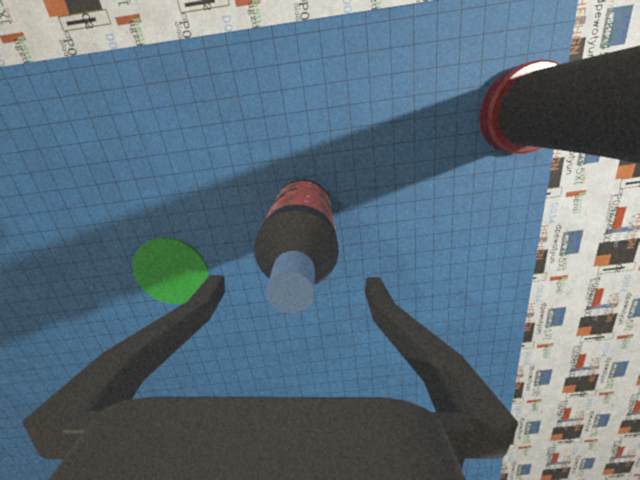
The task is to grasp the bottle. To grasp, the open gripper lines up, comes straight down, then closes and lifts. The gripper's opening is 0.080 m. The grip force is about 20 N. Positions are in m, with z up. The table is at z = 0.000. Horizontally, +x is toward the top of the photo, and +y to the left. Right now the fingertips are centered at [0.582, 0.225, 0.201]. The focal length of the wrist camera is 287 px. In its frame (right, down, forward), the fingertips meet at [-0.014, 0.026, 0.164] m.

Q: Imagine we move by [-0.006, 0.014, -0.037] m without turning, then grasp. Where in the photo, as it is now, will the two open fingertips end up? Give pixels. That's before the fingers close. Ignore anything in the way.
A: [221, 264] and [336, 266]

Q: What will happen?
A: It's held firmly, and lifts cleanly.

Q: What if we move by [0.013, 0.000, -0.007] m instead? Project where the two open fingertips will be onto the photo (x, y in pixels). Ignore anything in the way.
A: [225, 258] and [364, 260]

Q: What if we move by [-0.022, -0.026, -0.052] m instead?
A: [281, 273] and [386, 275]

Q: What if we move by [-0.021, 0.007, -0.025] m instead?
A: [228, 292] and [346, 294]

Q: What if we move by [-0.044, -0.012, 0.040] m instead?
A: [235, 403] and [396, 404]

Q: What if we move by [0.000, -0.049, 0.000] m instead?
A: [311, 283] and [450, 285]

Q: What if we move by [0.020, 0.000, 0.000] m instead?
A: [220, 251] and [367, 254]

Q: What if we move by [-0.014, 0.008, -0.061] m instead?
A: [239, 260] and [341, 261]

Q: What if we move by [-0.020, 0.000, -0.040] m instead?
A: [244, 280] and [354, 281]
